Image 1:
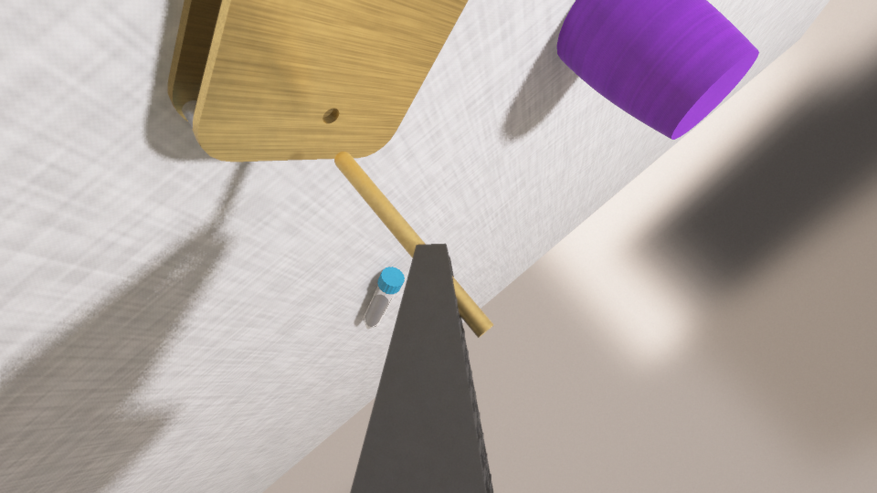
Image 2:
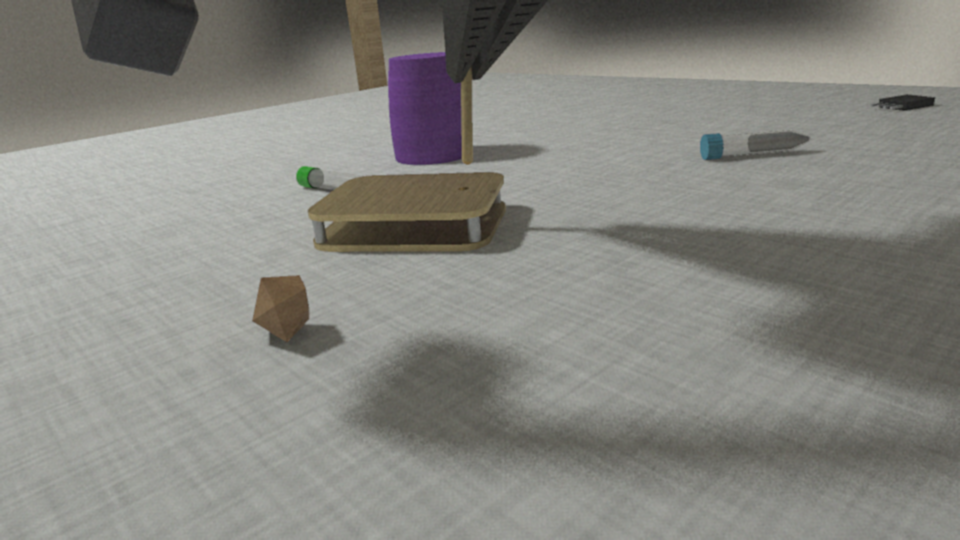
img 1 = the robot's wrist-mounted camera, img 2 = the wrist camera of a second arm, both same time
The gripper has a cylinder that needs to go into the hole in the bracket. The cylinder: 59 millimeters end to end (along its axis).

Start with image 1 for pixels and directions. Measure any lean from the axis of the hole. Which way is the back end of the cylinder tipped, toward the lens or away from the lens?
Away from the lens
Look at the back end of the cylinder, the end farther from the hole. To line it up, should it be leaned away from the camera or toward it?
Toward it
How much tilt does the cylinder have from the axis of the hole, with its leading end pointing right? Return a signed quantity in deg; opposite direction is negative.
0
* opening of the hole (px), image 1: [331, 116]
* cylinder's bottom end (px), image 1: [338, 154]
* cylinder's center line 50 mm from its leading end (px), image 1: [460, 301]
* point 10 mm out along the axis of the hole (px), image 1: [351, 139]
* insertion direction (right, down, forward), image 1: [-0.61, -0.72, 0.33]
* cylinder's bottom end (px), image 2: [467, 164]
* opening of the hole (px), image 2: [463, 188]
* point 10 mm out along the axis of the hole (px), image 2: [461, 166]
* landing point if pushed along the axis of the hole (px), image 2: [469, 190]
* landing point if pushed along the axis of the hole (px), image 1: [315, 126]
